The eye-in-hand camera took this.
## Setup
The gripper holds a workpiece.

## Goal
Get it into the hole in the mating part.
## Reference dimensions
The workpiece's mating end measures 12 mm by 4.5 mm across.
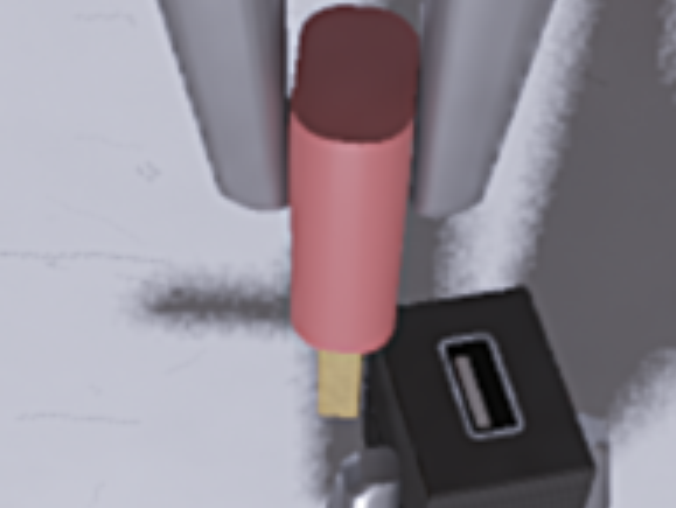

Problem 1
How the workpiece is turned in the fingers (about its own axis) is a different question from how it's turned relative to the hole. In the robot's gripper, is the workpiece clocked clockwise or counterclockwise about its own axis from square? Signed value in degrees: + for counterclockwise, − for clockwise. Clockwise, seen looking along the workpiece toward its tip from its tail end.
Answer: -3
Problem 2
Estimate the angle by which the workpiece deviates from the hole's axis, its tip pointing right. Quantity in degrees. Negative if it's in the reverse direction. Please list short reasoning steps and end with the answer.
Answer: Tip at (341, 370)
30 mm back along its center line: (352, 147)
If it were straight, that would be at (347, 138)
The difference has a component of 5.5 px right
At about 11.63 px/mm, that's 5.5 / 11.63 = 0.5 mm
Its tail end leans asin(0.5 / 30) = 1° that way, so its tip points left
So: -1
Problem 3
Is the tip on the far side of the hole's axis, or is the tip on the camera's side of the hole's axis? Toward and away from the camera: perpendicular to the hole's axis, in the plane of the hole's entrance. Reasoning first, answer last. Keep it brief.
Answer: Tip at (341, 370), hole at (480, 385)
Gap along the axis ≈ 2.6 mm
Pushed straight in, it lands at (341, 386)
Its miss has a component of 15.9 px towards the camera
Scale that way ≈ 7.32 px/mm
Offset = 15.9 / 7.32 = 2.2 mm
So: Camera's side
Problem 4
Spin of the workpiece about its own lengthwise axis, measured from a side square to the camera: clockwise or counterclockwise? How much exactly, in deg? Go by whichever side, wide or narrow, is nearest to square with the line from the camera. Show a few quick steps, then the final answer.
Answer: Across its tip, its midline runs from (320, 368) to (362, 372)
Square to the camera, that would run from (320, 369) to (362, 372)
So it's rolled about 2° clockwise
So: Clockwise, 2 deg
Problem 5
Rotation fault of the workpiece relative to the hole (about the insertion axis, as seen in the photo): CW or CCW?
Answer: CW
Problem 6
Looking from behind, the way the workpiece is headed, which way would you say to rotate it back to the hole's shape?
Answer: Counterclockwise.
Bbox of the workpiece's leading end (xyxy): [315, 324, 366, 419]
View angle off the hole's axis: 40 deg
